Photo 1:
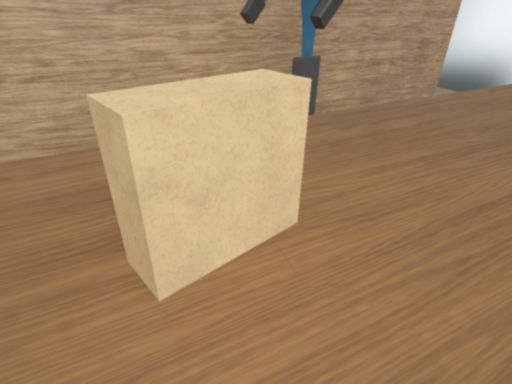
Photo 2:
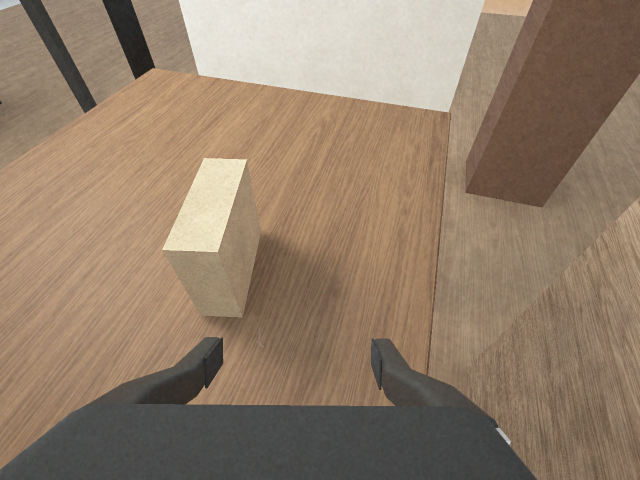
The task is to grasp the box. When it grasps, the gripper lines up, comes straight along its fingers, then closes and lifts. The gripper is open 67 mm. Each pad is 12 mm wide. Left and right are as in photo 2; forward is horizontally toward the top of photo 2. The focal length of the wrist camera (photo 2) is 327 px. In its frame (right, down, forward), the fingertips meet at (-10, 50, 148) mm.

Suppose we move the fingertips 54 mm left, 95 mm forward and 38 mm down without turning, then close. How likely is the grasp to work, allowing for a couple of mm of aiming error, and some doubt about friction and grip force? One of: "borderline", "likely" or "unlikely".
unlikely

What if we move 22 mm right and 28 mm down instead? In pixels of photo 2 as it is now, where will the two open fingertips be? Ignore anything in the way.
(278, 371) and (407, 372)

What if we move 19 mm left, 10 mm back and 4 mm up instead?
(172, 369) and (330, 370)

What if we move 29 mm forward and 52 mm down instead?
(249, 337) and (356, 338)

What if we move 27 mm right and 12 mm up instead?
(281, 339) and (438, 340)

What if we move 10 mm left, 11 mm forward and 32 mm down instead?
(221, 353) and (342, 354)

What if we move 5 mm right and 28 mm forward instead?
(244, 295) and (375, 296)

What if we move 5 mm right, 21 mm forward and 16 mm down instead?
(246, 323) and (373, 324)

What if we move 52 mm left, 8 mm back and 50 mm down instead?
(146, 400) and (267, 401)
